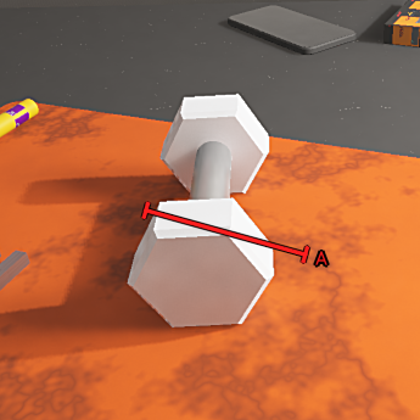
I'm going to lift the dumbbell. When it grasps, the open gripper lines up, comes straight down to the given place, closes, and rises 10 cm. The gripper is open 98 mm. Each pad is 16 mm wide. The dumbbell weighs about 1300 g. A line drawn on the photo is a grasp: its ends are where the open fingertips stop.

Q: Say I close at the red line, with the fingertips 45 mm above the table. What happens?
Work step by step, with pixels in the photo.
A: Open fingertips: [145, 210] and [305, 254]
Way in: clear.
The fingers overlap it by 19 mm from their tips.
They meet a corner or a slope.
That's too steep for friction to hold.
Answer: It slips out of the fingers as they lift.
